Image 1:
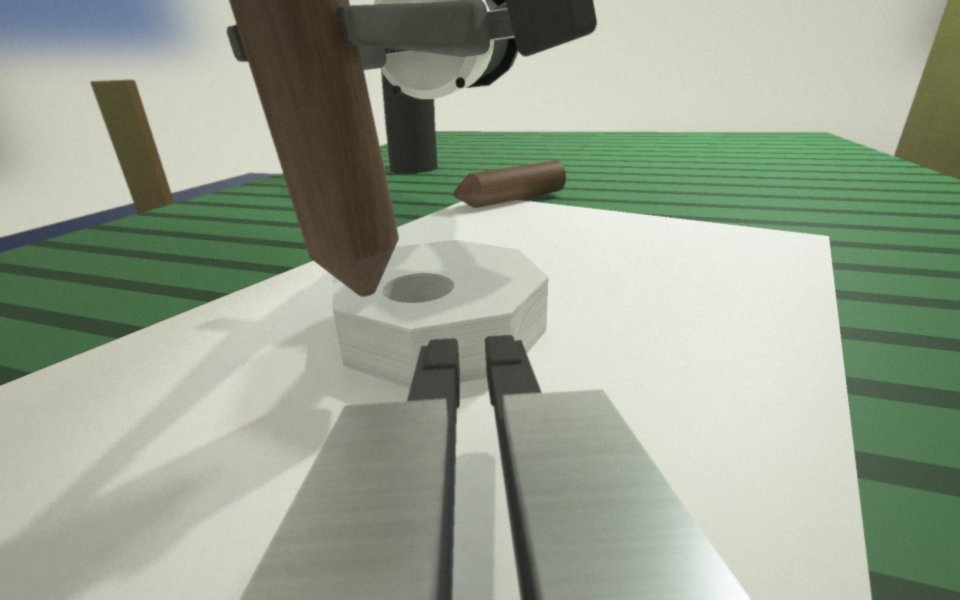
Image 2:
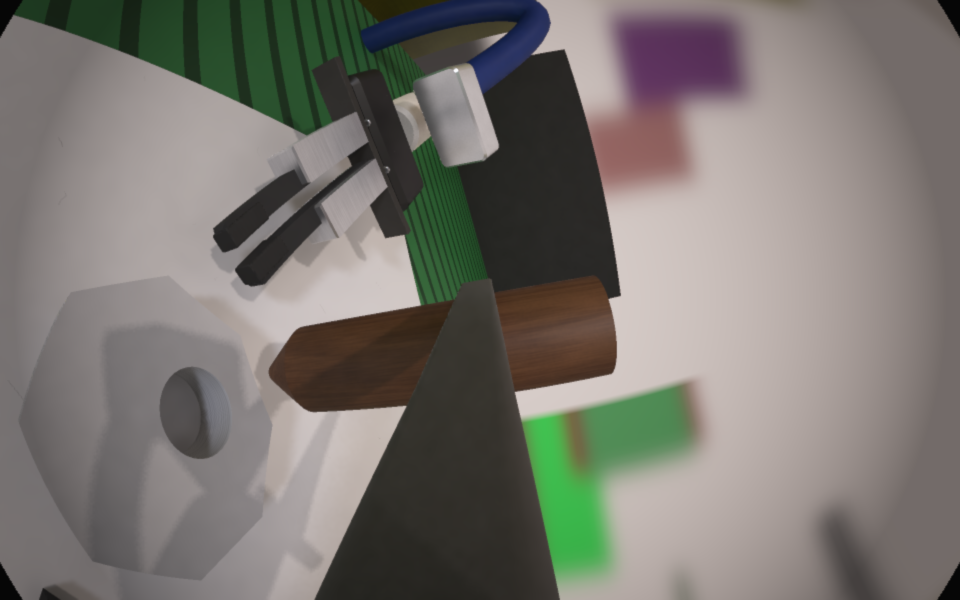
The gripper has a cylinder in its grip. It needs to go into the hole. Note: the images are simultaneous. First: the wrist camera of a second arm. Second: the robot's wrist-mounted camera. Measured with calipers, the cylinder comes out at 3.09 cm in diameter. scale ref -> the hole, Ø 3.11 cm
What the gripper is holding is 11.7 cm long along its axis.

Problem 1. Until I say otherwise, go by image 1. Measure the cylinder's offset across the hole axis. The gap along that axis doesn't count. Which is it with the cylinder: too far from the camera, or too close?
Too close to the camera, 26 mm.
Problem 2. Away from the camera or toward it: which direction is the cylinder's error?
Toward the camera.
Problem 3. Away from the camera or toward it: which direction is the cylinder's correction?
Away from the camera.
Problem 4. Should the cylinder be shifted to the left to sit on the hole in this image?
No
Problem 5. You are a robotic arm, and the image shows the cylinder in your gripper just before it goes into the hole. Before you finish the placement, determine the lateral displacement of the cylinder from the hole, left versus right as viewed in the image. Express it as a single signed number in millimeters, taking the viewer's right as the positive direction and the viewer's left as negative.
-20 mm
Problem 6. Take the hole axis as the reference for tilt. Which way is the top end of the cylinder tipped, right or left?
It's tipped left.
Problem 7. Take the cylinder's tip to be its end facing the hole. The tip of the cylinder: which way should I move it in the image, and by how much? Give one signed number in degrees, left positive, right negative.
5.2°
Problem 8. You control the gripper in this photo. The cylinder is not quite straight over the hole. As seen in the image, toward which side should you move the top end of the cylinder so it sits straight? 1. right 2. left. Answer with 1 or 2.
1
